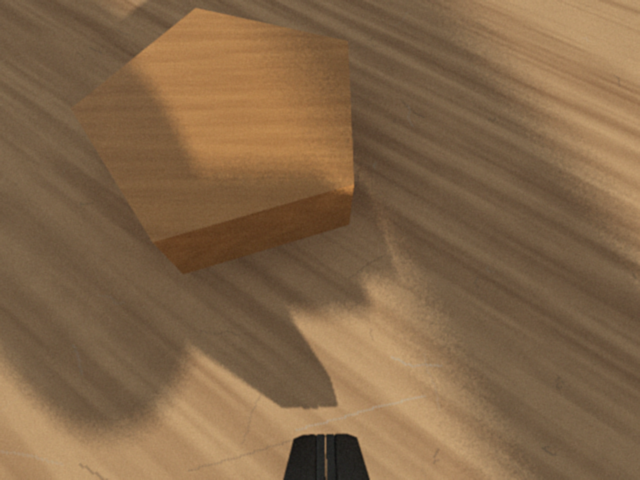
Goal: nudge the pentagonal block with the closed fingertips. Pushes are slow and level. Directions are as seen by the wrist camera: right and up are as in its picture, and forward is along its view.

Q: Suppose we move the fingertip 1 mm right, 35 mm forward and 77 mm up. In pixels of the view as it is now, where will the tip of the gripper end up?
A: (325, 143)

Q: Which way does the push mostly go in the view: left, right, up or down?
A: up

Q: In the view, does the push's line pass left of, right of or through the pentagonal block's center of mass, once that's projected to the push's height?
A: Right of it

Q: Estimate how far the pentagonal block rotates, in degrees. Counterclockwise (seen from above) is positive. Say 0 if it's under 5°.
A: 27
